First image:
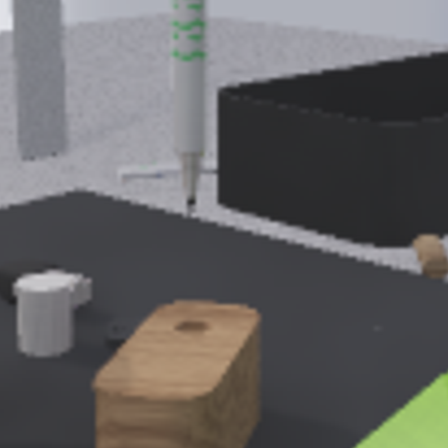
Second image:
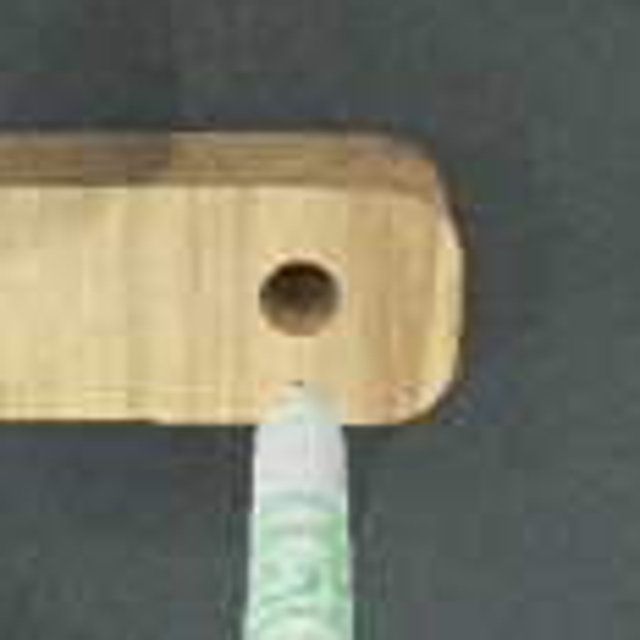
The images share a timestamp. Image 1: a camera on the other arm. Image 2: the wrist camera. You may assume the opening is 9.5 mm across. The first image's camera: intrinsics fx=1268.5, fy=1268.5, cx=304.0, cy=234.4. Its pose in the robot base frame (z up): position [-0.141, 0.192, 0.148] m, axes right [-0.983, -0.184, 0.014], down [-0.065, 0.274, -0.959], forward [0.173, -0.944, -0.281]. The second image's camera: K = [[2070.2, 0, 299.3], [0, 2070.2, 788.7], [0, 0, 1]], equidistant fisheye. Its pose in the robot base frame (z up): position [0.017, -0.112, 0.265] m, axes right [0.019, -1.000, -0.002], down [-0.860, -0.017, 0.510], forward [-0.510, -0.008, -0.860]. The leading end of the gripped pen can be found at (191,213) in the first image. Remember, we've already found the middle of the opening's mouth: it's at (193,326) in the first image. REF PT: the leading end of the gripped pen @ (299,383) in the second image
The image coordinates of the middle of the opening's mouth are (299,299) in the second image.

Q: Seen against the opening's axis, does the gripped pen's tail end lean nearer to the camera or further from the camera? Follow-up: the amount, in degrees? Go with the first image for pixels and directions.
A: 0 degrees

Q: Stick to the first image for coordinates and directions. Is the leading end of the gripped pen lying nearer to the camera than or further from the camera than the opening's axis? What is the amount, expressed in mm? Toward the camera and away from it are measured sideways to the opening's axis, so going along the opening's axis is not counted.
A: further, 0.1 mm
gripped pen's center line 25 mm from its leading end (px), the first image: (190,118)
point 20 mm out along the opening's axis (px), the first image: (192,254)
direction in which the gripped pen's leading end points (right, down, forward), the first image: [-0.01, 0.96, 0.28]
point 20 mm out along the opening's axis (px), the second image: (299,353)
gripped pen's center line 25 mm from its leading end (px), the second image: (299,471)
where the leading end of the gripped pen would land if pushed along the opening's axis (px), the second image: (300,297)
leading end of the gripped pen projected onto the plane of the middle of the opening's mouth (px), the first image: (192,326)
